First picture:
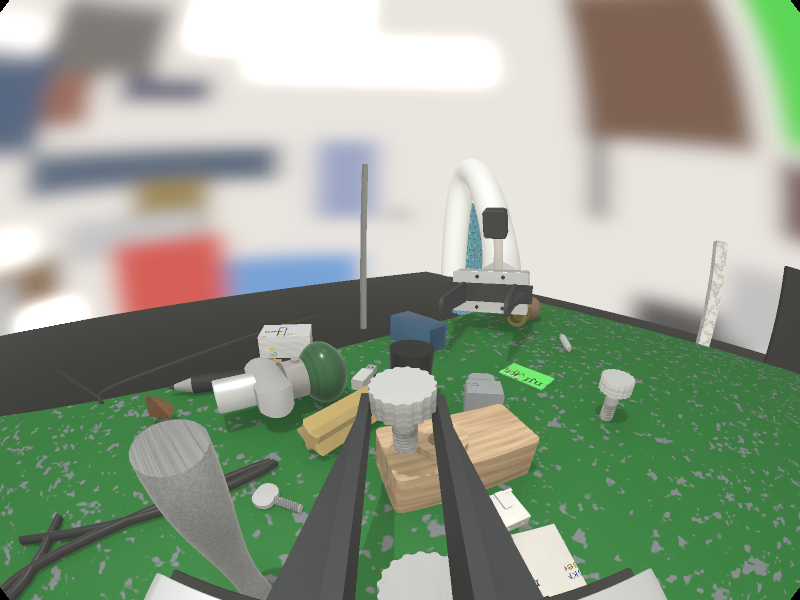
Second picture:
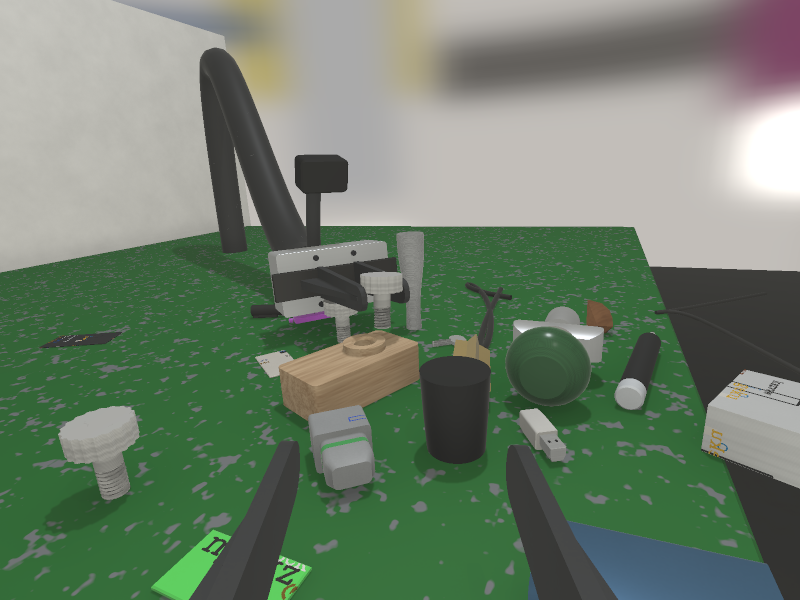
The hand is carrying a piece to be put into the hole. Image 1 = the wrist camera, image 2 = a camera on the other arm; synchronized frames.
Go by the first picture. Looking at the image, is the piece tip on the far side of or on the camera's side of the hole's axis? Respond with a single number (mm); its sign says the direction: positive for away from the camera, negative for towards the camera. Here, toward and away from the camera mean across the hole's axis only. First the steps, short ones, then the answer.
The first picture: lower end at [405, 446], hole at [441, 436]
The second picture: lower end at [382, 327], hole at [364, 341]
Let g be the gap along the axis, d the offset away from the first picture's camera, and s the offset to the right in the first picture
s ≈ -17.0 mm
In the first picture it looks -6.7 mm out along the axis: 0.78 g + 0.63 d + 0.04 s = -6.7
In the second picture it looks 8.5 mm out along the axis: 0.93 g - 0.35 d - 0.08 s = 8.5
Solving: g = 2.8 mm, d = -13.0 mm
Answer: -13.0
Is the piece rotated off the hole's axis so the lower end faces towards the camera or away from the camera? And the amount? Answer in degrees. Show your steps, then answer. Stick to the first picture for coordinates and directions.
If it were straight, the piece would be seen about 49° from end-on
It's seen about 44° from end-on
Its back end leans 49 - 44 = 5° towards the camera, so its lower end points away from the camera
Answer: Away, 5°
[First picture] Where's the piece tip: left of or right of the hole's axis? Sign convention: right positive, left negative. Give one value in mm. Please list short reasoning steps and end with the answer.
Lower end at [405, 446], hole at [441, 436]
Gap along the axis ≈ 2.8 mm
Pushed straight in, it lands at [405, 450]
Its miss has a component of 34.0 px left
Scale that way ≈ 2.01 px/mm
Offset = 34.0 / 2.01 = 16.9 mm
Answer: -16.9
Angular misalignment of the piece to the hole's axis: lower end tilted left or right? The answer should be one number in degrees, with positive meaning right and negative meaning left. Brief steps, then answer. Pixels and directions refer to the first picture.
Lower end at [405, 446]
30 mm back along its center line: [403, 397]
If it were straight, that would be at [408, 394]
The difference has a component of 4.7 px left
At about 2.34 px/mm, that's 4.7 / 2.34 = 2.0 mm
Its back end leans asin(2.0 / 30) = 4° that way, so its lower end points right
Answer: 4
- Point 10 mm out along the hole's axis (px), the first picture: [443, 421]
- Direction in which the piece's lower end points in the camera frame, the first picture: [0.05, 0.95, 0.31]
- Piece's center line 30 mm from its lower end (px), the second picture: [381, 284]
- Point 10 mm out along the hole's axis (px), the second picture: [362, 326]
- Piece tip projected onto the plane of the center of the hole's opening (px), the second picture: [382, 330]
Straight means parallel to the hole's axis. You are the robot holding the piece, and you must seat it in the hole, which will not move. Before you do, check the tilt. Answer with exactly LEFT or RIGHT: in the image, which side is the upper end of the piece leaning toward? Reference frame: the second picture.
RIGHT
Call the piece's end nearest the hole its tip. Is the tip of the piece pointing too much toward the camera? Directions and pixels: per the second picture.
Yes
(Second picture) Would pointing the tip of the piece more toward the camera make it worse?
Yes
